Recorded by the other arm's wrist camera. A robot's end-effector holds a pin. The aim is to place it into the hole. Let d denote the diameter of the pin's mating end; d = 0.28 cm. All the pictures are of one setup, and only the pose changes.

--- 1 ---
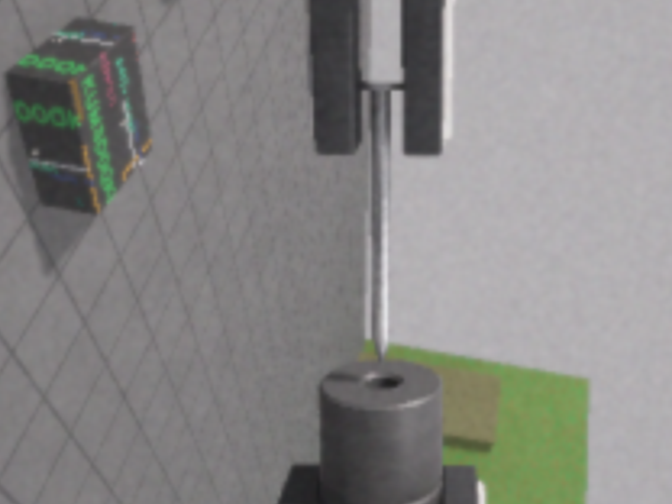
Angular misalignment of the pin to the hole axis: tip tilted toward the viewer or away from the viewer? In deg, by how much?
0.0 degrees
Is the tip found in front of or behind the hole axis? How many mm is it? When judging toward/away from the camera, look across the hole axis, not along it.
0.0 mm
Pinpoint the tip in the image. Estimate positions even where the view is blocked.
(381, 363)
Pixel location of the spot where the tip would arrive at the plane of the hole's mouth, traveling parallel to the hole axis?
(381, 380)

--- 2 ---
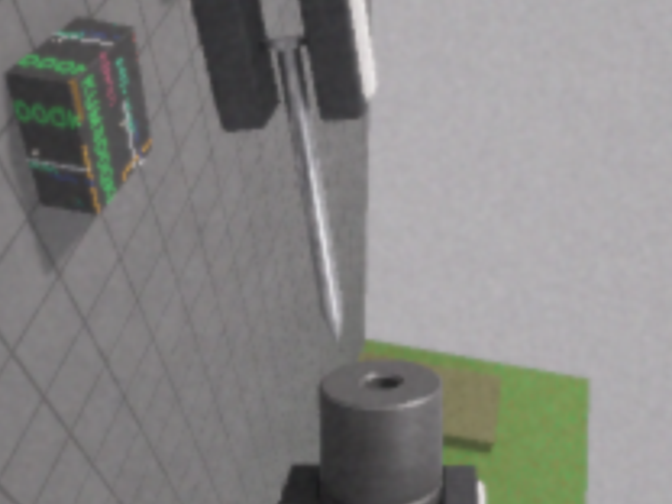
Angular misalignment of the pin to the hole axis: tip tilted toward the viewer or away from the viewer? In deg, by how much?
away, 7.6 degrees
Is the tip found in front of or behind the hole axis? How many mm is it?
in front, 5.9 mm
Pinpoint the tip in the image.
(337, 342)
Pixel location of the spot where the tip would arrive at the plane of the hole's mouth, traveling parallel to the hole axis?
(337, 400)

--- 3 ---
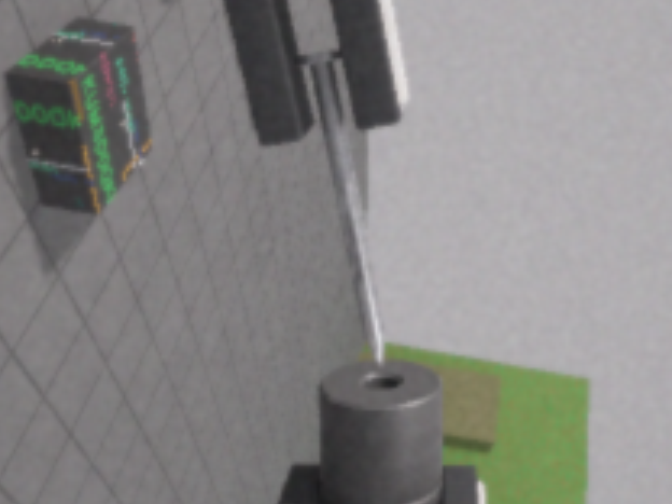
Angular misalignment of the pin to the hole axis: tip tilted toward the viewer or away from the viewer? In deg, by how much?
toward, 0.9 degrees
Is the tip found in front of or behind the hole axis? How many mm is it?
in front, 10.1 mm
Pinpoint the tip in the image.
(380, 366)
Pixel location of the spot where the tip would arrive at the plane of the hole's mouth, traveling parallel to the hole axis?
(380, 412)

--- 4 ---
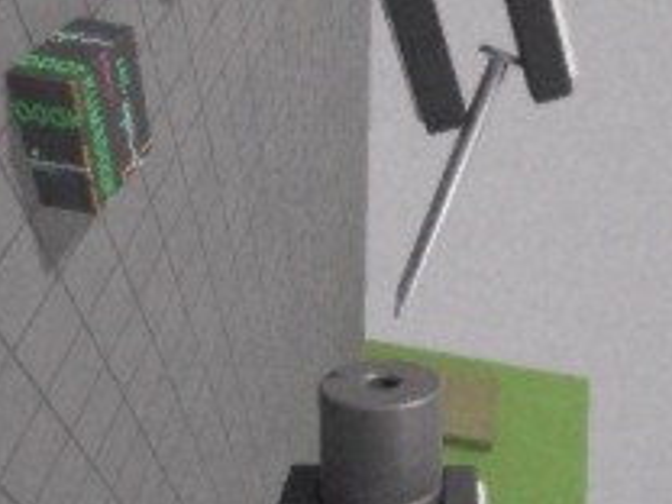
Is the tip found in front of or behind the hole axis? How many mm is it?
in front, 0.4 mm
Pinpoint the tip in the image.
(395, 319)
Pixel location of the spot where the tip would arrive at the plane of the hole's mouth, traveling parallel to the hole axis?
(395, 381)

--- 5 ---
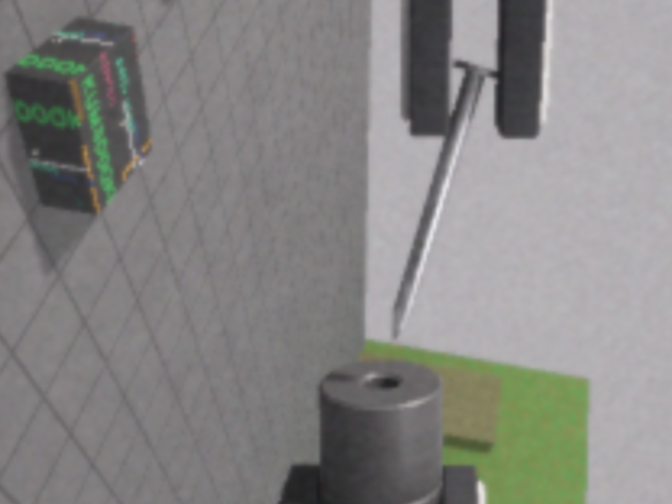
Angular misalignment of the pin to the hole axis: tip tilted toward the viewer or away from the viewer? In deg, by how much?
away, 1.7 degrees
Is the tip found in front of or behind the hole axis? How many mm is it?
in front, 0.6 mm
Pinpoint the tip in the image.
(394, 339)
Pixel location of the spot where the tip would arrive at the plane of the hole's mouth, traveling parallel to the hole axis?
(394, 382)

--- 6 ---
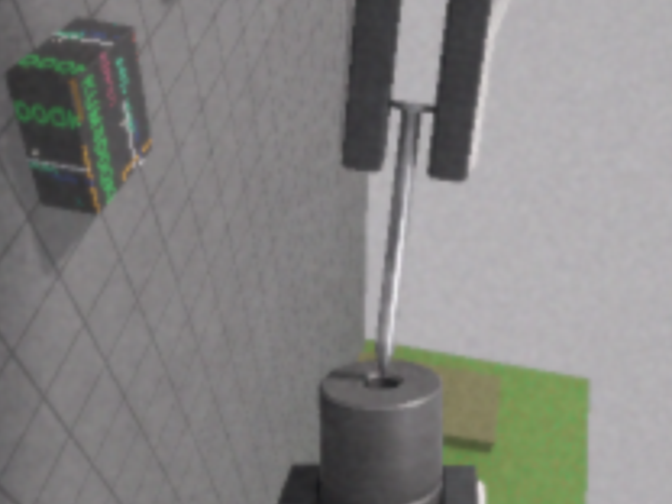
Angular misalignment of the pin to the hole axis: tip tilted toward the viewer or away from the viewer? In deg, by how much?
away, 0.9 degrees
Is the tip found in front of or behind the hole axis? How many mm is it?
behind, 0.7 mm
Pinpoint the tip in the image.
(381, 377)
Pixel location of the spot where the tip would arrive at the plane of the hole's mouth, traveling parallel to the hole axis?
(381, 378)
